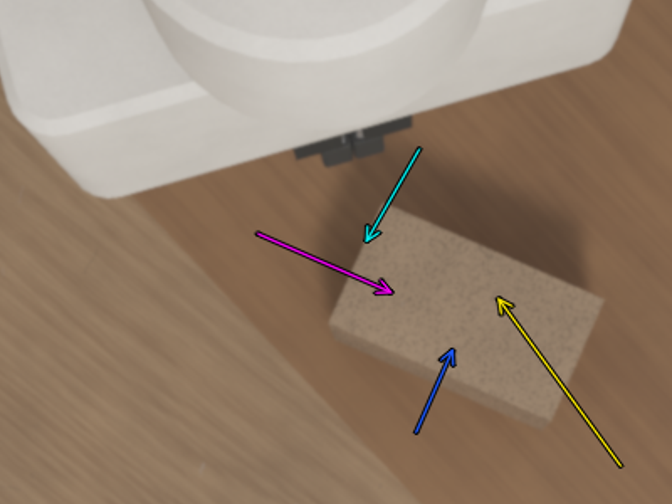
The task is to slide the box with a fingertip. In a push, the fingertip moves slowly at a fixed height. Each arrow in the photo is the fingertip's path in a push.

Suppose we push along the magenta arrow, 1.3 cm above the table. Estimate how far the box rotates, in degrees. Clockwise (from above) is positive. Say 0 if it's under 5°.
0

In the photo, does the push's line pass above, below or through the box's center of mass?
Through it

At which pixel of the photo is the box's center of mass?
[464, 320]

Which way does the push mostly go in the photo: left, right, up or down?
right
